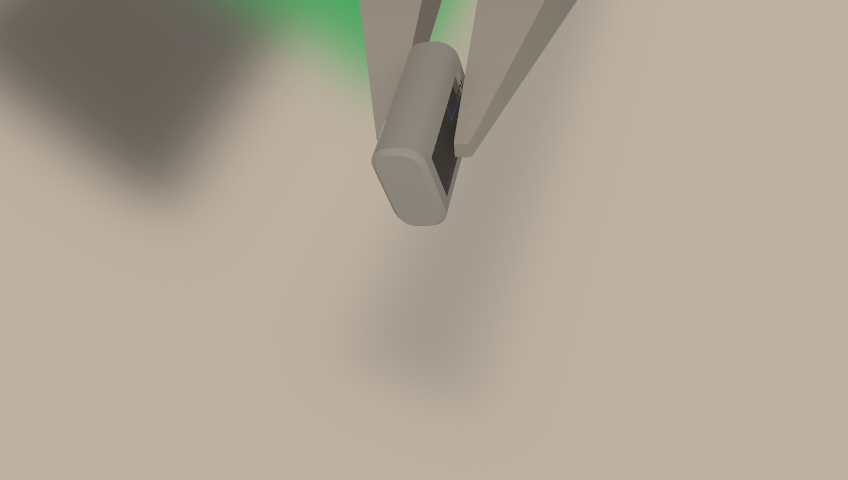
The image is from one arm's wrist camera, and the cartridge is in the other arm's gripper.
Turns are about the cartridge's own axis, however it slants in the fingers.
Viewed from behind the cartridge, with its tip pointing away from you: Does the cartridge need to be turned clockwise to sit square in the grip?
No
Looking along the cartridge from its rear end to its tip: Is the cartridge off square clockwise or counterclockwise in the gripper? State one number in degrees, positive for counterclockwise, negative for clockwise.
-12
